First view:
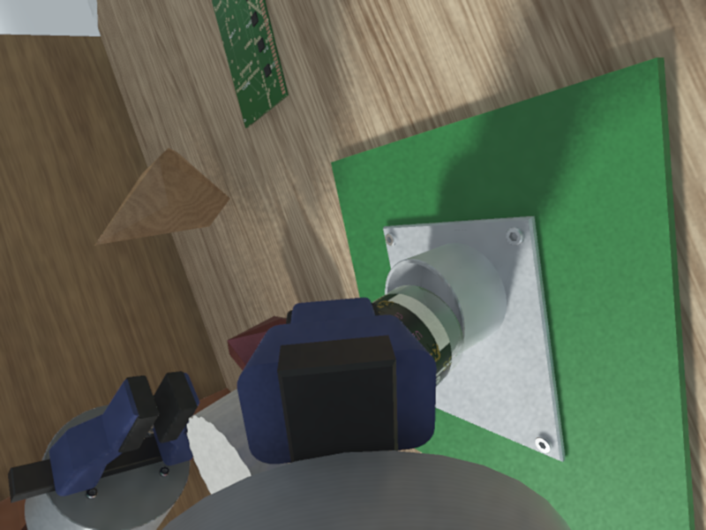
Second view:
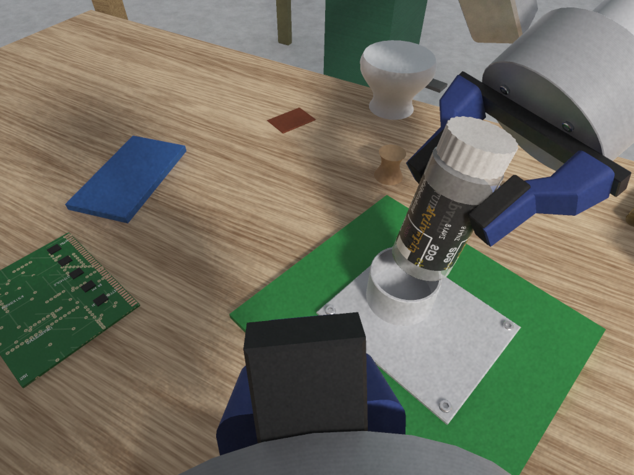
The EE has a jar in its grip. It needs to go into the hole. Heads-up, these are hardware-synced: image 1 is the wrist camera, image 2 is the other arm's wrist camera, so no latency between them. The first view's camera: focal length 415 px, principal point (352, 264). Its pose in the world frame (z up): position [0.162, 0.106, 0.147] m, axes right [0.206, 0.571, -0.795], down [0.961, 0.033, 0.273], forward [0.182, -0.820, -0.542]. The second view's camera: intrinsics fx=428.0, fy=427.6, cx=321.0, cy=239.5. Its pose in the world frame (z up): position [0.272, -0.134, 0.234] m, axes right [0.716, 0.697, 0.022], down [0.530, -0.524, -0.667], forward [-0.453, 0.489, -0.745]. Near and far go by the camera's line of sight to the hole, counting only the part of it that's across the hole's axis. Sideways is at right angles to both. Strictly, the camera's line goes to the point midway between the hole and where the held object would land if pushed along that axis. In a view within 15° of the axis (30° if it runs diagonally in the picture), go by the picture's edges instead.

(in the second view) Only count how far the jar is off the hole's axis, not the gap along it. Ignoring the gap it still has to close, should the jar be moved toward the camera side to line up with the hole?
Yes

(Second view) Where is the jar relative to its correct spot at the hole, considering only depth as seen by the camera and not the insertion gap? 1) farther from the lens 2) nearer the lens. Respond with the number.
1

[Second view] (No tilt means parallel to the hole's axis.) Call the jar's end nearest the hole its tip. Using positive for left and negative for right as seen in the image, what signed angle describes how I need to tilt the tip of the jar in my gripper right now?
-7.0°

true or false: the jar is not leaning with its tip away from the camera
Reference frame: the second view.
true

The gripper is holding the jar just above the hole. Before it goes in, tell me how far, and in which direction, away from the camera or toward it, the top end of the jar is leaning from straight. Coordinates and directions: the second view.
9.0 degrees, away from the camera
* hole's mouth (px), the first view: (420, 311)
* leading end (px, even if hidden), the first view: (422, 327)
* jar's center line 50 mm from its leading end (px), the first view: (314, 412)
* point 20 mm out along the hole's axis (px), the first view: (377, 331)
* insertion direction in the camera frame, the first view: [0.79, -0.27, 0.54]
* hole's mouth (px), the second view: (406, 272)
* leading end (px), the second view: (420, 260)
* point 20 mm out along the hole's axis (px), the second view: (412, 248)
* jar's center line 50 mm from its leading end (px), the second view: (457, 184)
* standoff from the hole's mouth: 6.4 mm
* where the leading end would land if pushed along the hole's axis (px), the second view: (417, 268)
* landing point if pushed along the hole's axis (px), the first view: (436, 321)

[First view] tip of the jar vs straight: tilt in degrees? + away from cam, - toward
+8.8°
